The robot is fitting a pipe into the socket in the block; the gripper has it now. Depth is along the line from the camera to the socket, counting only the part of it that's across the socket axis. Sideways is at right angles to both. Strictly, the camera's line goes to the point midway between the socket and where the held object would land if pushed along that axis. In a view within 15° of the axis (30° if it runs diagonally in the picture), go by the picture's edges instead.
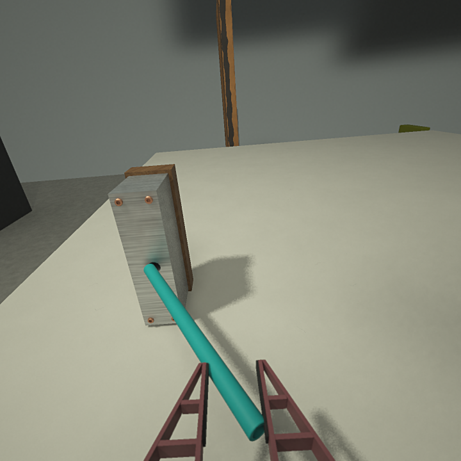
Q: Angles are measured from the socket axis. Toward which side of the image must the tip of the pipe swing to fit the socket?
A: Right

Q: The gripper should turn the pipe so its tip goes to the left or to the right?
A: So the tip goes to the right.

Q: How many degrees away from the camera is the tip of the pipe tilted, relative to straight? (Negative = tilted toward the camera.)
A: 16°

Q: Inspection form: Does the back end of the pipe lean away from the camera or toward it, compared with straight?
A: The back end leans 16° toward the camera.

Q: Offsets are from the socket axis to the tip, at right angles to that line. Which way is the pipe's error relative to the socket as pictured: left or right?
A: Left
